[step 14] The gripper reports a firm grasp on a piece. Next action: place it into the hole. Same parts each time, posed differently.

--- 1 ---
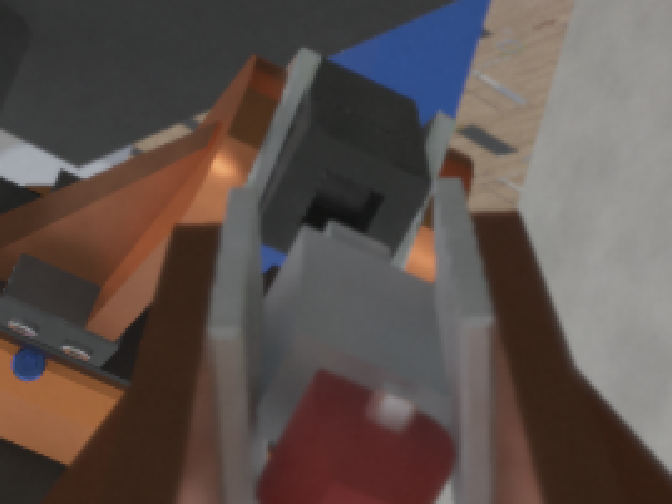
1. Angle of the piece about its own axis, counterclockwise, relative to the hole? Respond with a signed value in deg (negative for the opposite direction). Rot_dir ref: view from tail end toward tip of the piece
0
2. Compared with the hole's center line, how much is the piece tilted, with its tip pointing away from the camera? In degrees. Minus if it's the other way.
0
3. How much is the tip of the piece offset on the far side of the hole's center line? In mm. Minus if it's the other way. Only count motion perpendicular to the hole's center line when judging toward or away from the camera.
0
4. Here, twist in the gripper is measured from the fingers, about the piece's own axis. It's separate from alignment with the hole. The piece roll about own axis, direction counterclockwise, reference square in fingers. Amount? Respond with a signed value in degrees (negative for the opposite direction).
-29
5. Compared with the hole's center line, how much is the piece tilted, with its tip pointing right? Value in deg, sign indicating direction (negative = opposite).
0
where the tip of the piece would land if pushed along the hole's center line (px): (343, 210)

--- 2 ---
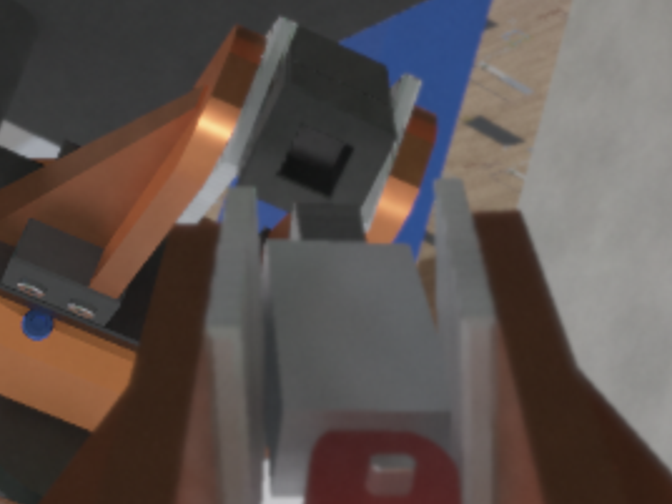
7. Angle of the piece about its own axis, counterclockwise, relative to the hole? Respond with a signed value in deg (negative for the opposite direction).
+19
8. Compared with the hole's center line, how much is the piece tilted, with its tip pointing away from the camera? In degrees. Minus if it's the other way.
-14
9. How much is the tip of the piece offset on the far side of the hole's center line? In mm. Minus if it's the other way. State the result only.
-4
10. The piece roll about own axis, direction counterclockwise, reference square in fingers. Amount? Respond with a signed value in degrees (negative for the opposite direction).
-10
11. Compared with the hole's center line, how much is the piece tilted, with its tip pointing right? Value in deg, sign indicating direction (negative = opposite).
-6
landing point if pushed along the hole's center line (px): (322, 126)

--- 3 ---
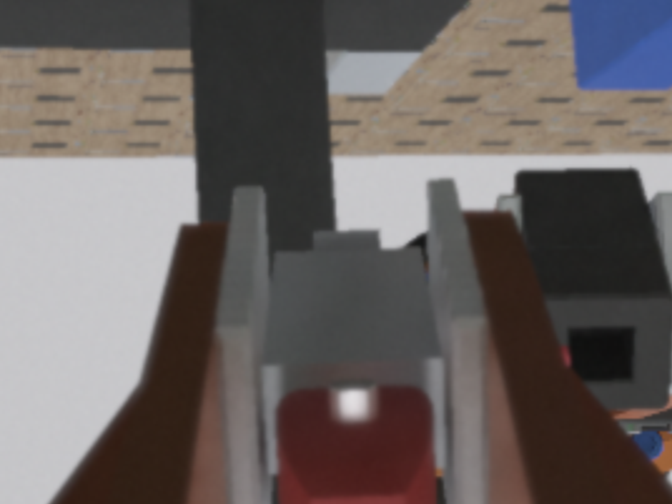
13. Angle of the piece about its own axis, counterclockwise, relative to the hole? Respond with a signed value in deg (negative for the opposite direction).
0
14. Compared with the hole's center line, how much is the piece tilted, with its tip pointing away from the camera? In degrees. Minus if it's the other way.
+8
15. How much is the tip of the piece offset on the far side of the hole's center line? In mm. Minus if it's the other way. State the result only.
-14
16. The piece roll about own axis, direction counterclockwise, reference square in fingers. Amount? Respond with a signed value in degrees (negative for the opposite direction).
0
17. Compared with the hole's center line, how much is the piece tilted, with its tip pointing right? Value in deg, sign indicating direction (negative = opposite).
-3
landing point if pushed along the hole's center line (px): (349, 238)

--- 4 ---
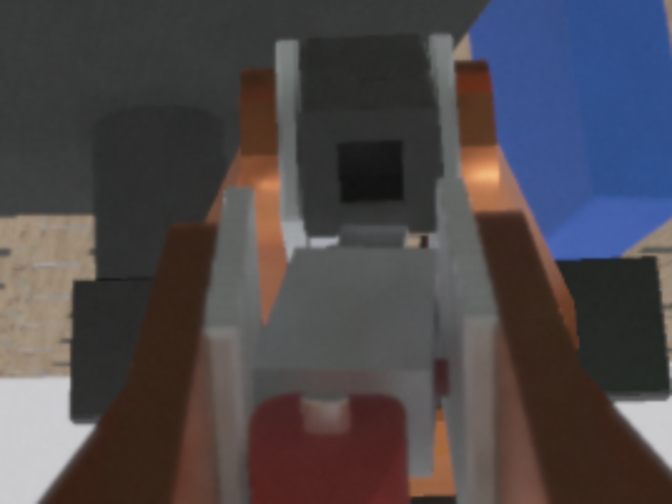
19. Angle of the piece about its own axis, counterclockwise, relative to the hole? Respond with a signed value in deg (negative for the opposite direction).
0
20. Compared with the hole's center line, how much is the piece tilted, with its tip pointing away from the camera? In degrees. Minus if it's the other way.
-2
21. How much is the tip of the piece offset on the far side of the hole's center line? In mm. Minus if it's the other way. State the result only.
+3
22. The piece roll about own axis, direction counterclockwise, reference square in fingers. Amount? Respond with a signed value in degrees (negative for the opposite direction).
0
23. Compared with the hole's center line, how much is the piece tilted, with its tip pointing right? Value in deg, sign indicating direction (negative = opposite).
+7
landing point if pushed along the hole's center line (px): (371, 205)

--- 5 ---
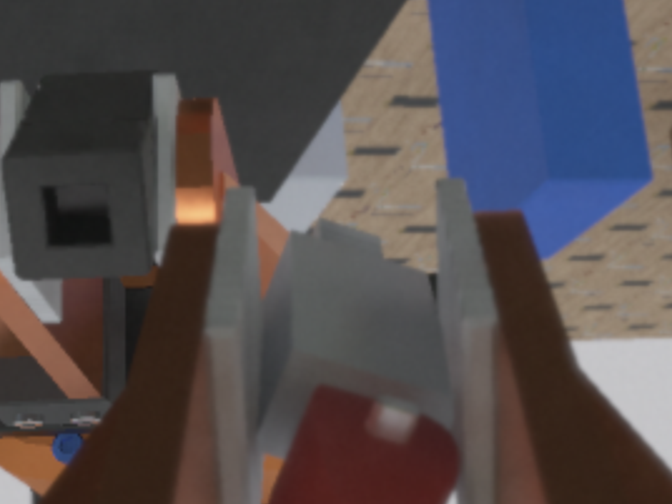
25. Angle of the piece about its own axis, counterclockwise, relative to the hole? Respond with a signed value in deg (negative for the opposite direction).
-23
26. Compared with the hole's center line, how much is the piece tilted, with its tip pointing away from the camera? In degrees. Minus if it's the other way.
-1
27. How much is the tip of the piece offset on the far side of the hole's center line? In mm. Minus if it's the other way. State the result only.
-5
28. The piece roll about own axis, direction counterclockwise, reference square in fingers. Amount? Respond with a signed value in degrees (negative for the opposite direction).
-23
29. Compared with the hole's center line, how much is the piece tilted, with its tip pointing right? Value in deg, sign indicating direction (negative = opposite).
-2
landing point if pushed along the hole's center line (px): (335, 202)

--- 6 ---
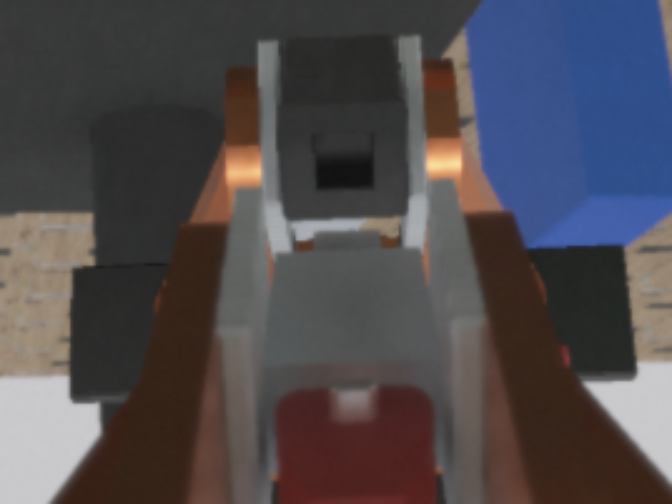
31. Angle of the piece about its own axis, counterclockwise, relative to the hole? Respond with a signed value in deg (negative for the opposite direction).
0
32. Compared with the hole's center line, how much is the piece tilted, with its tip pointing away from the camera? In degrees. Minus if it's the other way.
0
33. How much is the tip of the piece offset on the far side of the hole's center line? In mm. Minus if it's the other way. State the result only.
0
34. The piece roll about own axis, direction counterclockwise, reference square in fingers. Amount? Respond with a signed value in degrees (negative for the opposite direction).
0
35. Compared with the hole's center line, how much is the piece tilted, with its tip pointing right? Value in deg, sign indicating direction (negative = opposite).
0
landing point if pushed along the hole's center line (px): (343, 161)

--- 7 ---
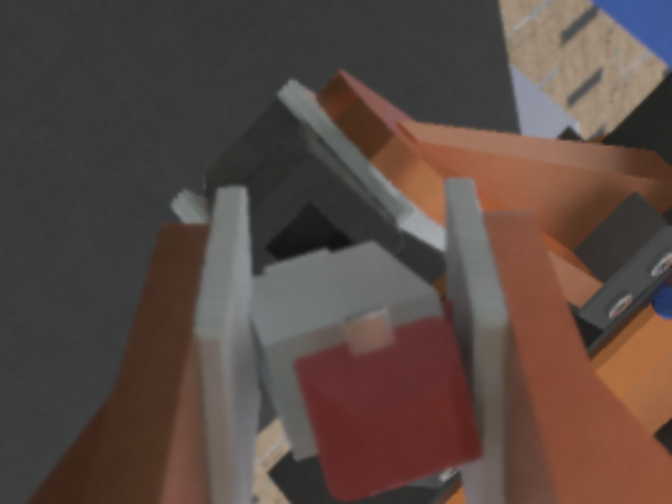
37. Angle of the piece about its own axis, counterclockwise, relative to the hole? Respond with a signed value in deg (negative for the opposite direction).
-31
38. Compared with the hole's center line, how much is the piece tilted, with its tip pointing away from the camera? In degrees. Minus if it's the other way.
+6
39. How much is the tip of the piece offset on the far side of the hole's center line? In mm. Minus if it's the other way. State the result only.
+1
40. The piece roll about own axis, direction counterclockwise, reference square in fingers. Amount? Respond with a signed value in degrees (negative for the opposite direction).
+13
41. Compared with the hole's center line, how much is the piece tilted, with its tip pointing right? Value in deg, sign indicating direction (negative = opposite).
-6
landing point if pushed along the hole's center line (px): (294, 259)

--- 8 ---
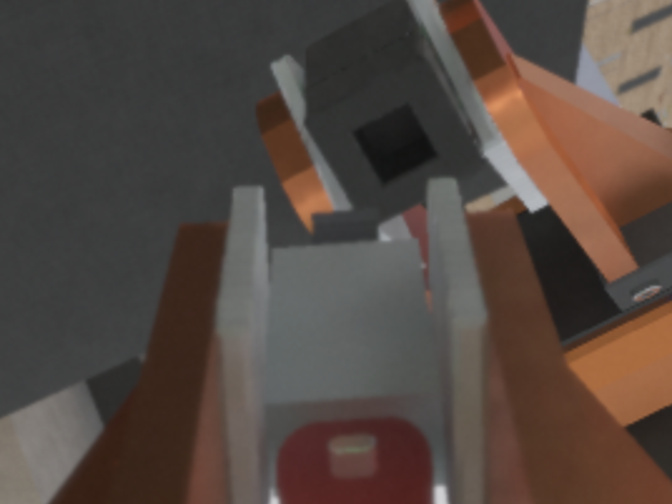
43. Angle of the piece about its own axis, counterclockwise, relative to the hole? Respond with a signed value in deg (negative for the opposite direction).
-25
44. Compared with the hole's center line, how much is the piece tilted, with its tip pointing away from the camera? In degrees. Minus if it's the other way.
-10
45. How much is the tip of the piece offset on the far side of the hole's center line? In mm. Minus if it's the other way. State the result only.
+4
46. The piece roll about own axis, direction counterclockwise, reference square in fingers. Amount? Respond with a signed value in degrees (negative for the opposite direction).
+2
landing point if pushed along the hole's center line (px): (344, 184)
